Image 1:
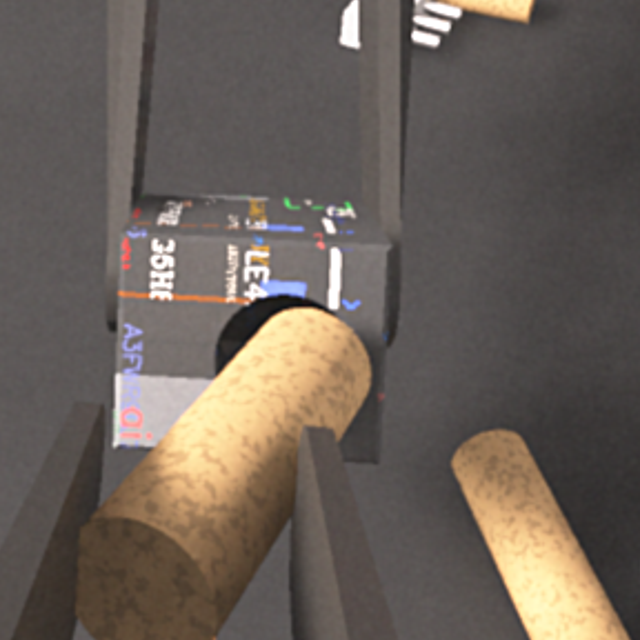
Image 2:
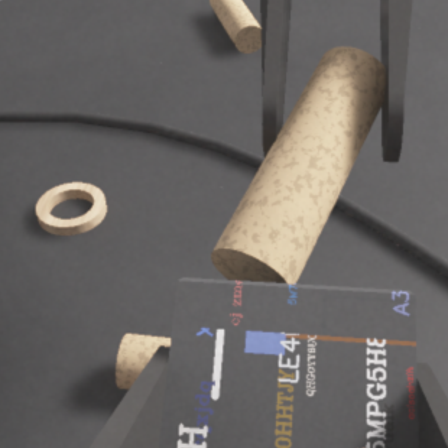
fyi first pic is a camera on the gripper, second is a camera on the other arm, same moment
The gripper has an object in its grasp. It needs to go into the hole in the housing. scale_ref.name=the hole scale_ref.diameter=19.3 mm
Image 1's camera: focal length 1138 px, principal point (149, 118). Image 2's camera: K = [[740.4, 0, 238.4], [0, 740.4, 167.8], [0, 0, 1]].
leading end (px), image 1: (311, 365)
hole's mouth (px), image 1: (284, 362)
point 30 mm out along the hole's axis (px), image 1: (295, 444)
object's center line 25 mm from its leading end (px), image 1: (242, 456)
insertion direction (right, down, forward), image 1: [0.08, -0.09, 0.99]
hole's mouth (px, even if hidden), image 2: (267, 306)
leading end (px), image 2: (250, 274)
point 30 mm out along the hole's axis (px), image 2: (276, 154)
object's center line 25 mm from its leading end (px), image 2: (305, 169)
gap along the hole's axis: 5.3 mm
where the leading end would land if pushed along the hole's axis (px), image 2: (248, 303)
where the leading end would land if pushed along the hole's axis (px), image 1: (309, 353)
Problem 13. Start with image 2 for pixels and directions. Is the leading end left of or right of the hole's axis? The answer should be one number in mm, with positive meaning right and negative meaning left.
-3.4
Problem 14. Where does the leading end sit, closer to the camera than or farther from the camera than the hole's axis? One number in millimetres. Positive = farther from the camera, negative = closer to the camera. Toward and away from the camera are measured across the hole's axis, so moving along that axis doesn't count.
-1.3
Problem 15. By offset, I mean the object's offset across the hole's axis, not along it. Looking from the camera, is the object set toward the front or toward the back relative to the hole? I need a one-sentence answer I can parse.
It is set toward the front.
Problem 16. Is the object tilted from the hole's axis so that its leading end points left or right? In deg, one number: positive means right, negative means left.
-21.7
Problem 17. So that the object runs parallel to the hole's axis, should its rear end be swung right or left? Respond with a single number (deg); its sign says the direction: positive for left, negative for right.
+21.7
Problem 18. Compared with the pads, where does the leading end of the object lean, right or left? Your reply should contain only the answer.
left
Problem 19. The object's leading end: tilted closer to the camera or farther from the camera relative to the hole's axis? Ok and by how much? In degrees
8.5 degrees closer
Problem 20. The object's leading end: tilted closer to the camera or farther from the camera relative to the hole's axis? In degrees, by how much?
8.5 degrees closer
